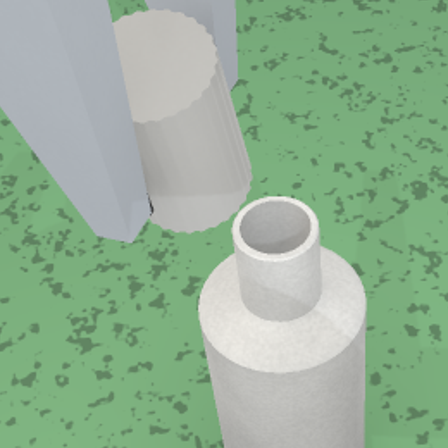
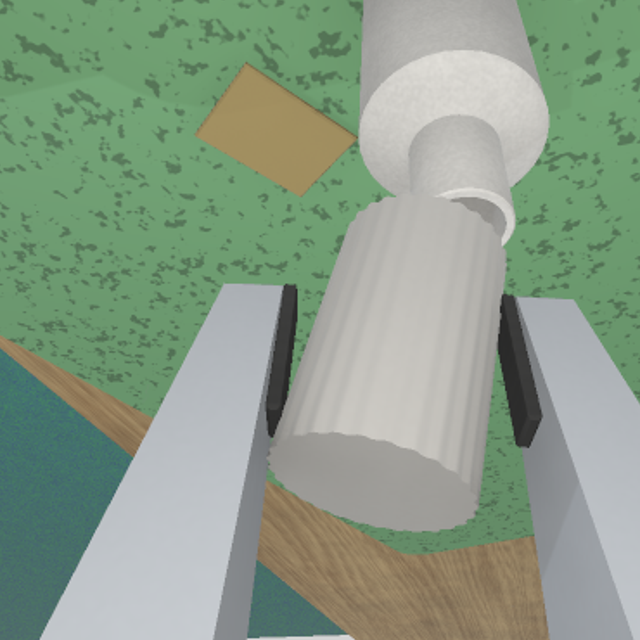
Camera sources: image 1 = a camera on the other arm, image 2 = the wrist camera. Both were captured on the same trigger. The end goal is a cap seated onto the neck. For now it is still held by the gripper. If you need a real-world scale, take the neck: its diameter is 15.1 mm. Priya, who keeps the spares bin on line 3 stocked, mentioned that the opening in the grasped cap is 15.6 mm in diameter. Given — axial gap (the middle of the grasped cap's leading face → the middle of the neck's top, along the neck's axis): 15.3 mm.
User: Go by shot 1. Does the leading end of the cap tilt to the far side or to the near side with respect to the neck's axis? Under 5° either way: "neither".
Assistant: Far side
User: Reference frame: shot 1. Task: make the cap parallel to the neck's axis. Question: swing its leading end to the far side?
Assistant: No
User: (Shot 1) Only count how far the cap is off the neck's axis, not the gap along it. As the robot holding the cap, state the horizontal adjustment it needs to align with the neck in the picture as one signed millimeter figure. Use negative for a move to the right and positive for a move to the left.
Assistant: -12.5 mm
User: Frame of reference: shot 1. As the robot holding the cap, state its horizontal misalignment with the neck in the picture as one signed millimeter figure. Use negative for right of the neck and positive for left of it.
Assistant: +12.5 mm
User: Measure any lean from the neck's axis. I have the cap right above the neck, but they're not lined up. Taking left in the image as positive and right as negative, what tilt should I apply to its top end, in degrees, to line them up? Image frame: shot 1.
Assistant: -6.0°
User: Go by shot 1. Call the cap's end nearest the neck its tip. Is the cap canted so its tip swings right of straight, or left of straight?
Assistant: Right
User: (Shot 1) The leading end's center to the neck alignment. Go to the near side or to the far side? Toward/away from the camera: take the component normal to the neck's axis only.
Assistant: Far side
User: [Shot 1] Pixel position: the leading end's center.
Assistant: (192, 180)
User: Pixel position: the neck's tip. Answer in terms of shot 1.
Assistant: (275, 226)
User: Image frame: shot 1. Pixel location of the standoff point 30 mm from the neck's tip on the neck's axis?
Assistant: (263, 93)
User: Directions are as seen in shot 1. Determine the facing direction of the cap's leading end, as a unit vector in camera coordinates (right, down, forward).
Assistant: [0.08, 0.42, 0.90]
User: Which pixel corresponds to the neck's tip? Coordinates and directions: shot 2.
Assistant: (463, 228)
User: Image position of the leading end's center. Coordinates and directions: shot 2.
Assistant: (423, 256)
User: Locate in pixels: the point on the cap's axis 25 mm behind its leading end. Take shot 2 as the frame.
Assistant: (379, 447)
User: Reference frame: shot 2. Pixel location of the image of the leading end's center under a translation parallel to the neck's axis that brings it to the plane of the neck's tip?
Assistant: (418, 172)
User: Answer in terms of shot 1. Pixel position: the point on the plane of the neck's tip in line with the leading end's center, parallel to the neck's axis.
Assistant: (203, 243)
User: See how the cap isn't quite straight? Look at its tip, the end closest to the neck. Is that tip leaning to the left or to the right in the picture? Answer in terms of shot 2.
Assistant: Right
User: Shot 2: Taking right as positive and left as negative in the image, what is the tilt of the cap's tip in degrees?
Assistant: 11.9°
